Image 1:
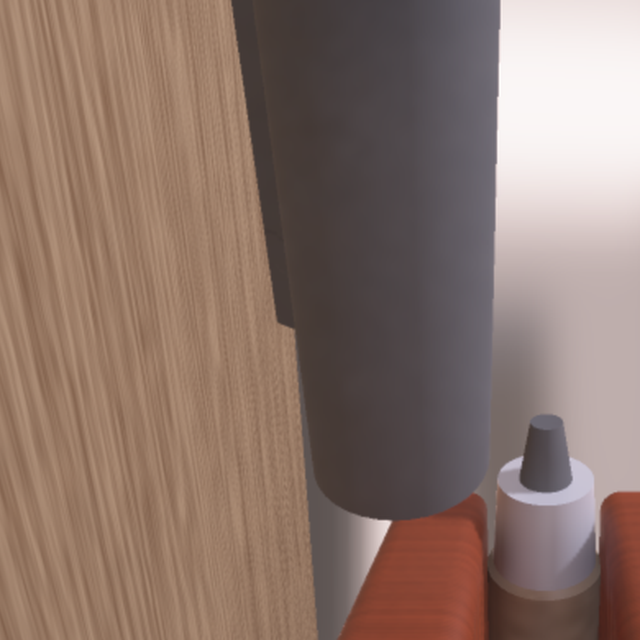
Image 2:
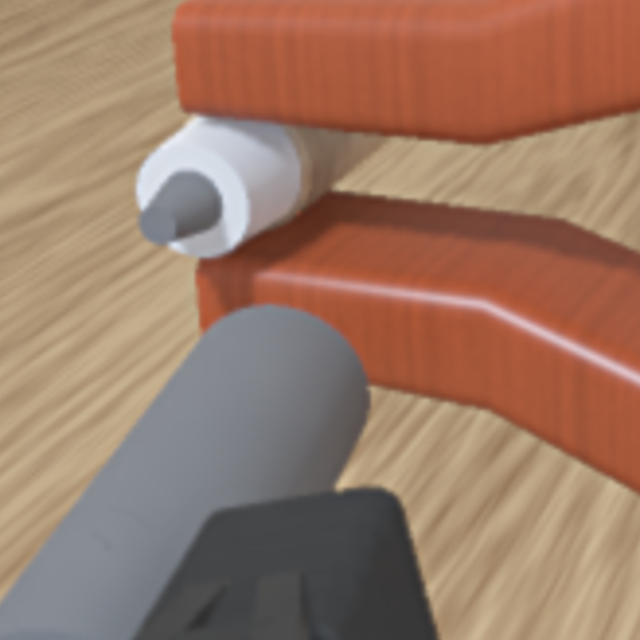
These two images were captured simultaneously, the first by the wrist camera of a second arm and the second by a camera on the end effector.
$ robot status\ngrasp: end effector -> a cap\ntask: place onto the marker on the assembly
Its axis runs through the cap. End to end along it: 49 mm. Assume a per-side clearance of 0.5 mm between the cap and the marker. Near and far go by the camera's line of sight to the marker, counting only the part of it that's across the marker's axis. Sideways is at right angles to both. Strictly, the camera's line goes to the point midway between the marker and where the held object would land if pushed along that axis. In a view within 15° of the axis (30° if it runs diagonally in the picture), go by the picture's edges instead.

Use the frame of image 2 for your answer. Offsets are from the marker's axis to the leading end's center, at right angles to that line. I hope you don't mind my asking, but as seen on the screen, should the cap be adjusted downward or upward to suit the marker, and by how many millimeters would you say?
Upward, 14.0 mm

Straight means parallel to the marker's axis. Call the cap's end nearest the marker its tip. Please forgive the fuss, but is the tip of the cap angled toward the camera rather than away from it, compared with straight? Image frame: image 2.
No

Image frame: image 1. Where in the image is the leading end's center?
(402, 460)

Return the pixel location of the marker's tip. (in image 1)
(546, 421)

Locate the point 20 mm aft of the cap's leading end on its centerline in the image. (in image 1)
(390, 215)

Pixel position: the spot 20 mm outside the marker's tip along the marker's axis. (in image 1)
(550, 190)

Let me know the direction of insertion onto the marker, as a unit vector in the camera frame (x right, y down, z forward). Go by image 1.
[-0.01, 0.93, 0.37]

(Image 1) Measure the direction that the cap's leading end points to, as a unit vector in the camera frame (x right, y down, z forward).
[-0.05, 0.84, 0.54]

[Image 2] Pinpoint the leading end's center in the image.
(279, 391)

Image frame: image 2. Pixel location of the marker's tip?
(157, 225)

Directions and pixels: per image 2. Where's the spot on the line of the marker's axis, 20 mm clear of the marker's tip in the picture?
(10, 328)

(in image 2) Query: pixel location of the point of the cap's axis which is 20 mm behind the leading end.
(207, 506)

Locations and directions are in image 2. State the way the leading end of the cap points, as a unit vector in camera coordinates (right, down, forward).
[0.02, -0.41, 0.91]

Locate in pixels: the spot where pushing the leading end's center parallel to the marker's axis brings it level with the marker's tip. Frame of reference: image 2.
(286, 383)

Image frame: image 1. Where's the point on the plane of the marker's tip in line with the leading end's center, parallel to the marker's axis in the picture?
(403, 475)
